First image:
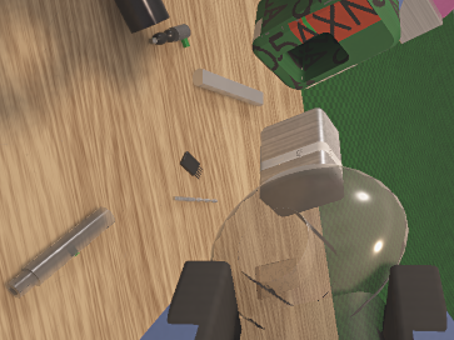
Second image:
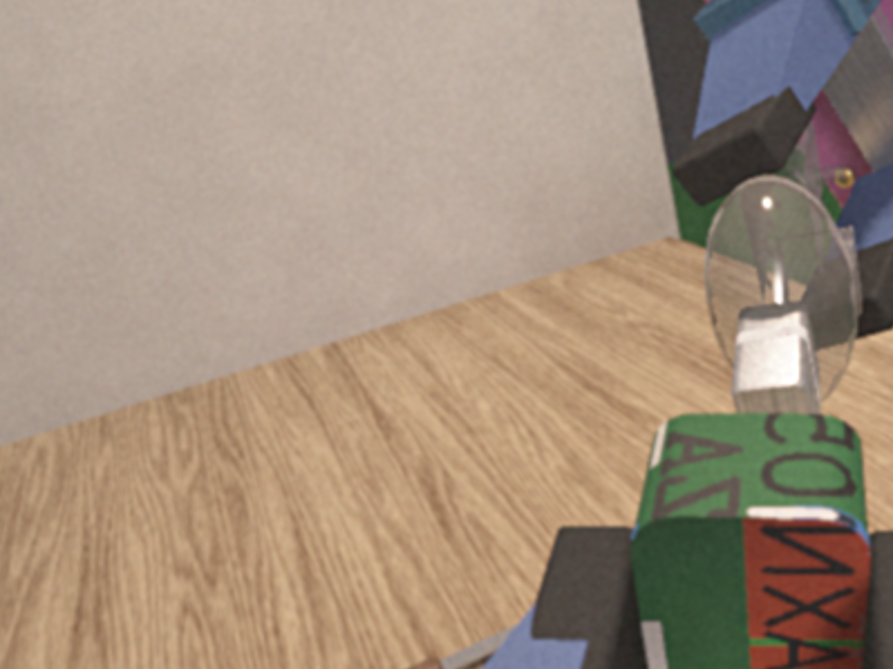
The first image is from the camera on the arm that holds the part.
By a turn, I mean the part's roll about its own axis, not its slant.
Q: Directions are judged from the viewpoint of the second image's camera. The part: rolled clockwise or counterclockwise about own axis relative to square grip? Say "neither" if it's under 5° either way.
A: Clockwise
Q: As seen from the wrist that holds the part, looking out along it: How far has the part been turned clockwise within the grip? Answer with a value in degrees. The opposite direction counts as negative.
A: -24
